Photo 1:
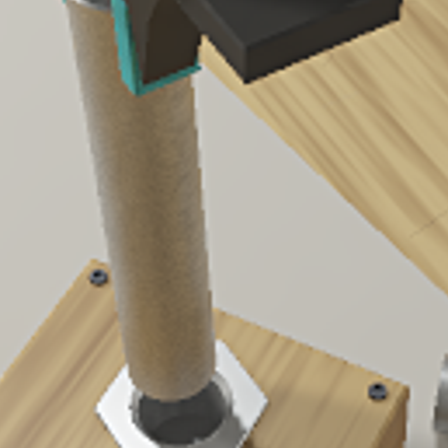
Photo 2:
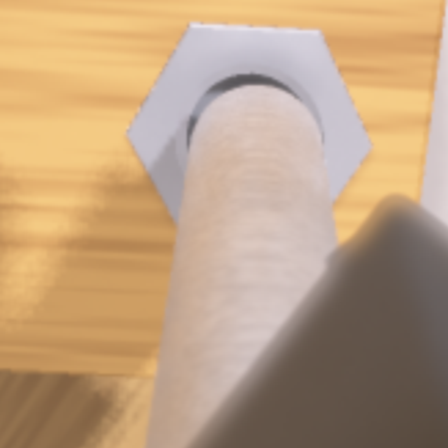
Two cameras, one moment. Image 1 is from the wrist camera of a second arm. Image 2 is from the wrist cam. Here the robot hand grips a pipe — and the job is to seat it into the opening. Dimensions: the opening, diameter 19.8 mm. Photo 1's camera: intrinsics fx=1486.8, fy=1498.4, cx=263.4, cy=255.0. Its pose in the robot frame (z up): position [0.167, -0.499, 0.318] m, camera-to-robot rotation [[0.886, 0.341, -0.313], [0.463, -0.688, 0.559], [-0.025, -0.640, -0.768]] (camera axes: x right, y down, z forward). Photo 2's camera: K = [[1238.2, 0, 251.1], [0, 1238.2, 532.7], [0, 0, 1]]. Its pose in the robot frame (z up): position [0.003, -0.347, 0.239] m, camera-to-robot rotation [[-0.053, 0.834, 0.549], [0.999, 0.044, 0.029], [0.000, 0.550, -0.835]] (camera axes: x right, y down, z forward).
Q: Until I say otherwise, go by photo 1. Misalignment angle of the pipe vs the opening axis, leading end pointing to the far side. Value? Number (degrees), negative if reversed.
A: +0.1
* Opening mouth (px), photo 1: (181, 403)
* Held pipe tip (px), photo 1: (171, 362)
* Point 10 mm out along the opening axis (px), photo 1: (178, 377)
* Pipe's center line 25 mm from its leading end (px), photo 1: (162, 290)
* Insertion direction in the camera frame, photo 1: [0.02, 0.64, 0.77]
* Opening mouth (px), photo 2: (249, 141)
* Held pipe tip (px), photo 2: (256, 153)
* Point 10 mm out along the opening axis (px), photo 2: (249, 160)
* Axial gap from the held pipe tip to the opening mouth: 13.0 mm
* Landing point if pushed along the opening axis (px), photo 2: (256, 129)
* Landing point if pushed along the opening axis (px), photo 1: (175, 397)
